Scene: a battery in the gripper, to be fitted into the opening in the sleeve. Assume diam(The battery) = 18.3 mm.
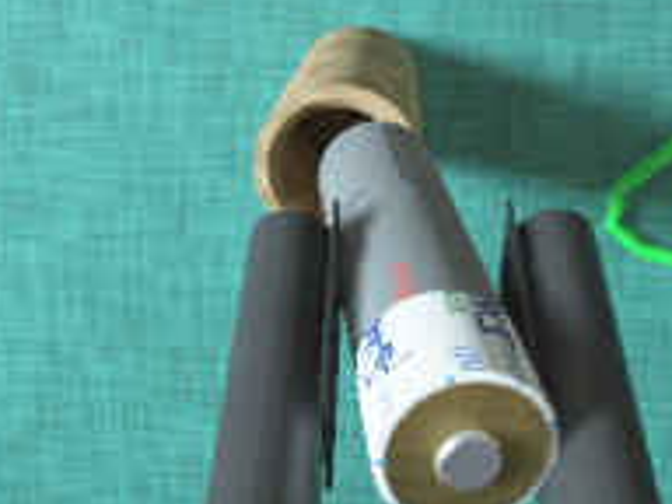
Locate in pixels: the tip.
(376, 173)

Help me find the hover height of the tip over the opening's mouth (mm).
4.4 mm

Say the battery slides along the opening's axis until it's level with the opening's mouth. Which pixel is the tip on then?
(377, 165)

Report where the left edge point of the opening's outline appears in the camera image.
(277, 156)

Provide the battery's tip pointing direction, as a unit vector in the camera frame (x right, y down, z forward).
[-0.16, -0.31, 0.94]

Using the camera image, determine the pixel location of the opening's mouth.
(337, 167)

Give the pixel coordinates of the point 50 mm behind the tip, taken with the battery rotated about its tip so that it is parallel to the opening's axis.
(360, 310)

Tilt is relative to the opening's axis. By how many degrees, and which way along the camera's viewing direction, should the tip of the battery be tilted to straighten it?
5.7° away from the camera

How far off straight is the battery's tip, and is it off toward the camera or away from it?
5.7°, toward the camera

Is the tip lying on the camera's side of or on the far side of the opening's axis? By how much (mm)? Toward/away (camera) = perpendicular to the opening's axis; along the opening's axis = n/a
camera's side, 1.5 mm

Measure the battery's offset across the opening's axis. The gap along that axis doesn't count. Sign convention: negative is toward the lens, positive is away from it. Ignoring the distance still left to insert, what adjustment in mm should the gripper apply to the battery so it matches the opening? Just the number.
1.5

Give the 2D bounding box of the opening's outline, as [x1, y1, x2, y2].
[276, 108, 397, 224]

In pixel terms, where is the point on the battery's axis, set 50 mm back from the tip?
(437, 361)

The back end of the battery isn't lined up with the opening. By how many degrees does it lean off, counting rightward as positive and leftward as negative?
+10.9°

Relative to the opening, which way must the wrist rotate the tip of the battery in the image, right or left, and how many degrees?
Right, 10.9 degrees
